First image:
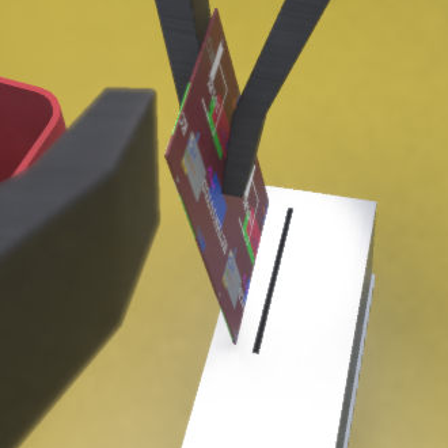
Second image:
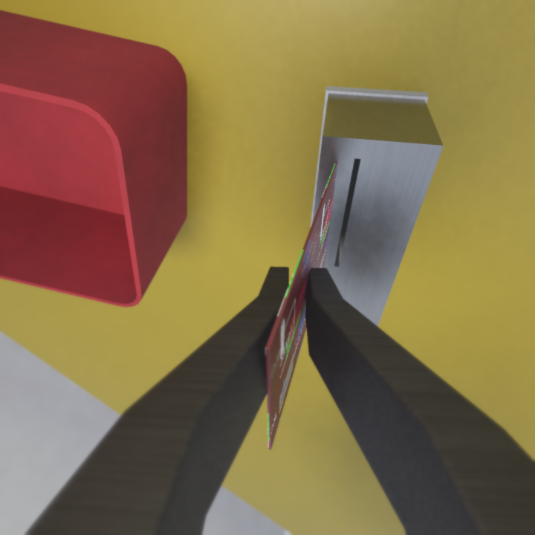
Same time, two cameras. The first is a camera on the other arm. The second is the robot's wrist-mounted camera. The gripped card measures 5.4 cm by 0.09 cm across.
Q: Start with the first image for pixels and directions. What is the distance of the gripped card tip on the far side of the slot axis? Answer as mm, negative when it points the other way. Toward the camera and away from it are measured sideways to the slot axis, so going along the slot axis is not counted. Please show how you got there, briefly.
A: The first image: tip at (252, 269), slot at (274, 276)
The second image: tip at (329, 220), slot at (345, 219)
Let g be the gap along the axis, d the offset away from the first image's camera, and s the offset to the right in the first image
s ≈ -6.6 mm
In the first image it looks 2.4 mm out along the axis: 0.55 g + 0.84 d + 0.02 s = 2.4
In the second image it looks 0.3 mm out along the axis: 0.58 g - 0.8 d - 0.11 s = 0.3
Solving: g = 1.8 mm, d = 1.8 mm
Answer: 1.8
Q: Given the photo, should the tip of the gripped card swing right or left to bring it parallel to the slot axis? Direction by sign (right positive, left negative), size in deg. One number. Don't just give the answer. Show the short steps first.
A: Tip at (252, 269)
50 mm back along its center line: (220, 167)
If it were straight, that would be at (244, 170)
The difference has a component of 23.0 px left
At about 3.55 px/mm, that's 23.0 / 3.55 = 6.5 mm
Its tail end leans asin(6.5 / 50) = 7° that way, so its tip points right
Answer: -7
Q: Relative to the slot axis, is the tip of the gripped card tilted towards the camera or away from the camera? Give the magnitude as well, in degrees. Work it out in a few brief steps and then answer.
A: Tip at (252, 269)
50 mm back along its center line: (220, 167)
If it were straight, that would be at (244, 170)
The difference has a component of 6.0 px away from the camera
At about 2.75 px/mm, that's 6.0 / 2.75 = 2.2 mm
Its tail end leans asin(2.2 / 50) = 3° that way, so its tip points towards the camera
Answer: 3 degrees towards
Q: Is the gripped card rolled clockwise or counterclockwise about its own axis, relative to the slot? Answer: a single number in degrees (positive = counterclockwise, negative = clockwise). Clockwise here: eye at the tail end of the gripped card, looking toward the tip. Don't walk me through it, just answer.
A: 1
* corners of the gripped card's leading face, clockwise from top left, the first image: (266, 206), (269, 206), (237, 340), (234, 340)
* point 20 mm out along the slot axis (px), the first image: (272, 239)
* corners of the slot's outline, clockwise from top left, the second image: (354, 158), (360, 159), (339, 266), (334, 266)
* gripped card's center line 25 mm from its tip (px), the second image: (317, 258)
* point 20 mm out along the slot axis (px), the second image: (345, 250)
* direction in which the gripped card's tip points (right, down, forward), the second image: [0.30, -0.66, 0.69]
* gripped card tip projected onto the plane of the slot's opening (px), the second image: (329, 217)
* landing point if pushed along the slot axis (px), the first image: (253, 273)
